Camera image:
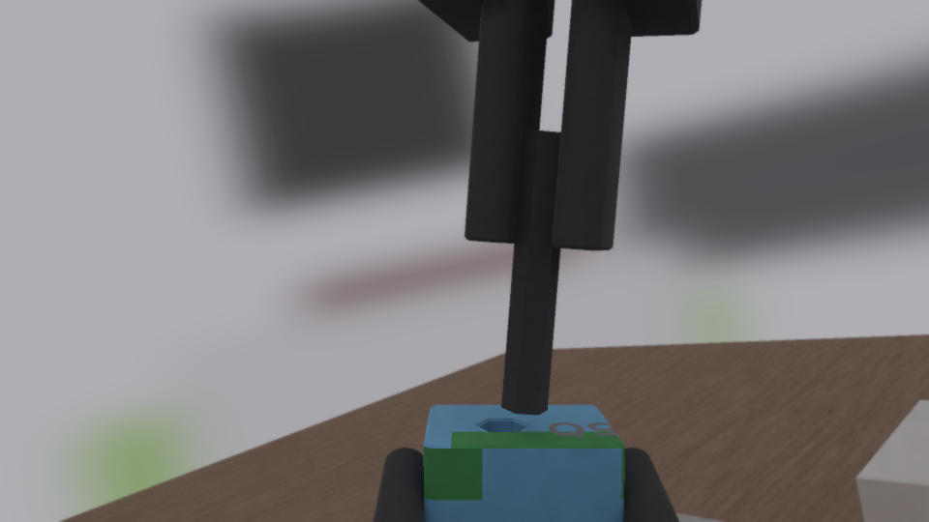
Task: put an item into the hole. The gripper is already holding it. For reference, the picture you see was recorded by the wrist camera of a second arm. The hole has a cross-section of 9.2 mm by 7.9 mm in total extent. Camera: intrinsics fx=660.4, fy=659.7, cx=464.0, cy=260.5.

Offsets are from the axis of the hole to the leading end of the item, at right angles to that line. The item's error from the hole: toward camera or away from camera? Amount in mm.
Toward camera, 3.5 mm.

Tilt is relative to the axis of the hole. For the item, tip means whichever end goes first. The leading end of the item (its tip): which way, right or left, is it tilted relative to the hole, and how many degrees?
Left, 4°

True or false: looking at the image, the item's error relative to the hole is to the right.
True

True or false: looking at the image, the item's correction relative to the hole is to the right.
False

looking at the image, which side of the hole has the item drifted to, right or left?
right
